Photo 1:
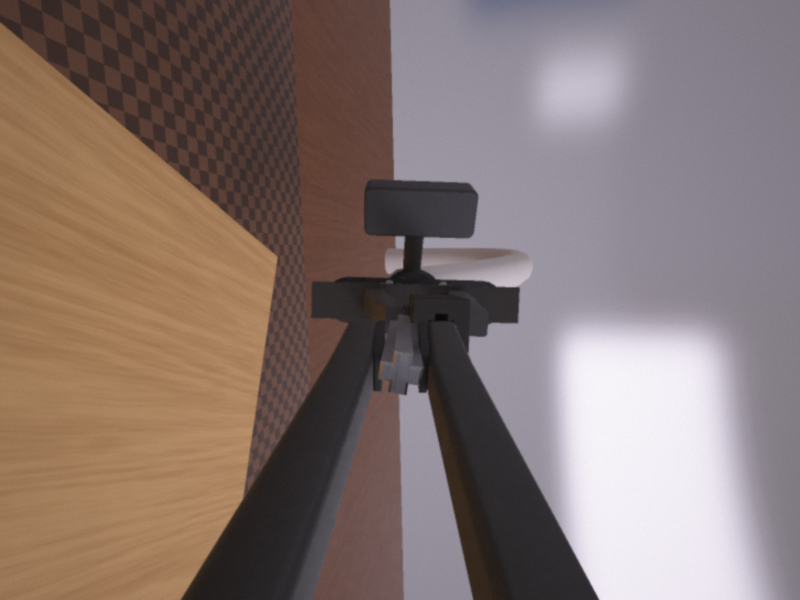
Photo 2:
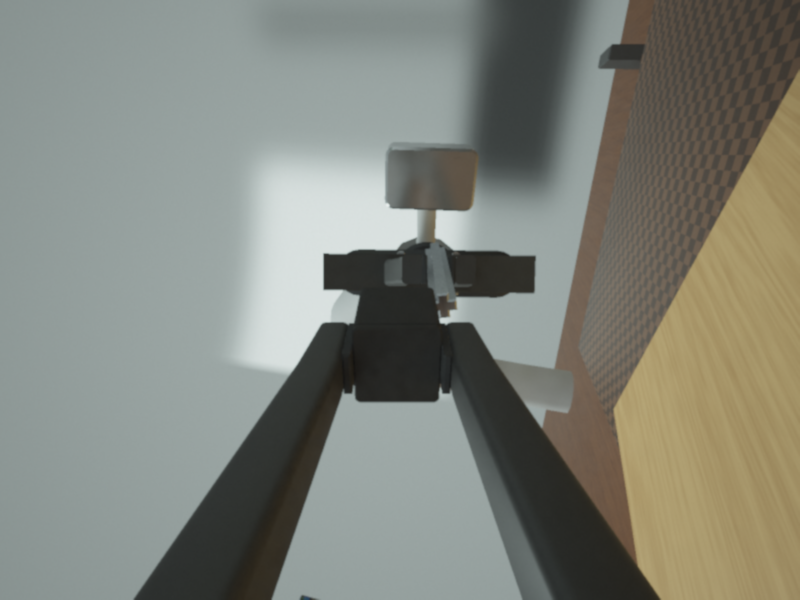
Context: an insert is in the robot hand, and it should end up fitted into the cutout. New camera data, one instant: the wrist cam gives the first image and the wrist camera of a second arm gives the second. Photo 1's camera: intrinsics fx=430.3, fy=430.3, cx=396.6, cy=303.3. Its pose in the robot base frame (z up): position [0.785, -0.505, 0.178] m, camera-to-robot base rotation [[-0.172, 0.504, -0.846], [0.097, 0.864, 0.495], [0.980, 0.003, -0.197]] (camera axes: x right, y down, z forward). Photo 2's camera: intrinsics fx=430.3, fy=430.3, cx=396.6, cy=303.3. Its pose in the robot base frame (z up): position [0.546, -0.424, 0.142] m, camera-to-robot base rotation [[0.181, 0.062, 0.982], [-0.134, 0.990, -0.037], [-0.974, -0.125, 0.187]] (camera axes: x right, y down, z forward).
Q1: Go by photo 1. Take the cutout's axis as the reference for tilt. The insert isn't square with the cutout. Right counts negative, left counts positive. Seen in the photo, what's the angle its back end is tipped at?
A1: 2°

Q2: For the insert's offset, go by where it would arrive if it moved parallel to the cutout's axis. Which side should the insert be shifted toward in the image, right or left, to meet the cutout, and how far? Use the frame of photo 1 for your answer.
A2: Right, 13.6 mm

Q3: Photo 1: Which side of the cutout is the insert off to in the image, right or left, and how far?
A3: Left, 13.6 mm

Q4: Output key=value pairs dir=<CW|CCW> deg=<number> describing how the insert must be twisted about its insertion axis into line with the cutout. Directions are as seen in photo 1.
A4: dir=CCW deg=7

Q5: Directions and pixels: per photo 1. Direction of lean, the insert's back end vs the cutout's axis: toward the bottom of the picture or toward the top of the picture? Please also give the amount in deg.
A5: down, 1°

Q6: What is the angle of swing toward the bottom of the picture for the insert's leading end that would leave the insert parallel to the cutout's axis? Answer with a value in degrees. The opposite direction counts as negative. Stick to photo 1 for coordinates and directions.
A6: 1

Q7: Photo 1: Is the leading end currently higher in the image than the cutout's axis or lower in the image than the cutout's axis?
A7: higher

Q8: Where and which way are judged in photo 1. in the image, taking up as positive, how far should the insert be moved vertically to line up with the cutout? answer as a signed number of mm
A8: -1.0 mm

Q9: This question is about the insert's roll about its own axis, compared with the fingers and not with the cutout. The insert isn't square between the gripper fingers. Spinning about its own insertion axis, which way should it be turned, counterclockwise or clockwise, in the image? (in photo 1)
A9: counterclockwise

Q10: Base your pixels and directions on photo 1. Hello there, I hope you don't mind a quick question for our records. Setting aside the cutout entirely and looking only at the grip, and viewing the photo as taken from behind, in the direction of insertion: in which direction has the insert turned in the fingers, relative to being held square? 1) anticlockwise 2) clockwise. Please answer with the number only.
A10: 2

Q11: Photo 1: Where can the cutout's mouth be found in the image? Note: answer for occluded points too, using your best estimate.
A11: [441, 326]

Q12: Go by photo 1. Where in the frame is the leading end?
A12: [402, 326]

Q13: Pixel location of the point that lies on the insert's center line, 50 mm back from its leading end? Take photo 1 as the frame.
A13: [400, 362]

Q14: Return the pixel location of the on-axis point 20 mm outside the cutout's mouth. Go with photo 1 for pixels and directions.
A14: [449, 335]

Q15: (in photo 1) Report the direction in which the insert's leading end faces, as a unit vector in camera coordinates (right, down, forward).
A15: [0.02, -0.09, 1.00]

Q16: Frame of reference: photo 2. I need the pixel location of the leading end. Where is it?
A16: [443, 306]

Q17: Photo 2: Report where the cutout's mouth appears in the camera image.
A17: [397, 320]

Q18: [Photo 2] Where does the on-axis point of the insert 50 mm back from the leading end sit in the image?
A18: [436, 258]

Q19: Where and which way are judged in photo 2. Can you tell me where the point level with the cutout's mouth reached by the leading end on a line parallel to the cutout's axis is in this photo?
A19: [446, 318]

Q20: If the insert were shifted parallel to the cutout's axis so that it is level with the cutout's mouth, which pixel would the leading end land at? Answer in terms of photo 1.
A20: [401, 324]
